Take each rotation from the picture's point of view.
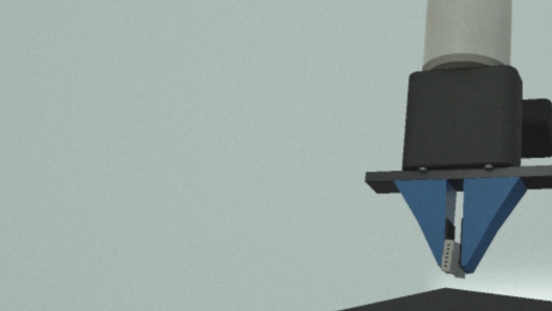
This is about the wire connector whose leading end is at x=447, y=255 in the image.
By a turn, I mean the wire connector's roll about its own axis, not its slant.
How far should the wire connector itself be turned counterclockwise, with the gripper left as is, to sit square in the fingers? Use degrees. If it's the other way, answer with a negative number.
8
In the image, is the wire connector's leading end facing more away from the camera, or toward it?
toward
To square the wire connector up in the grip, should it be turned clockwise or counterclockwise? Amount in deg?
counterclockwise, 8°
